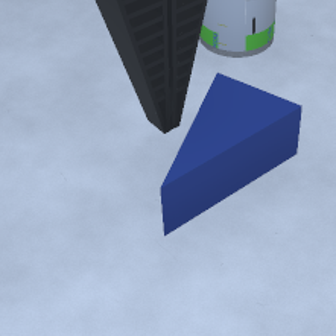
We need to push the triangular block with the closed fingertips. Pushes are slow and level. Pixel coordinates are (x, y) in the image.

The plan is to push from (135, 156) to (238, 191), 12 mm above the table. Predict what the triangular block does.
It slides, and turns counterclockwise by about 50° (seen from above).

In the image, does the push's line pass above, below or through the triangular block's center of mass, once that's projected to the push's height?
Below it

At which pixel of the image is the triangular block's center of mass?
(228, 143)
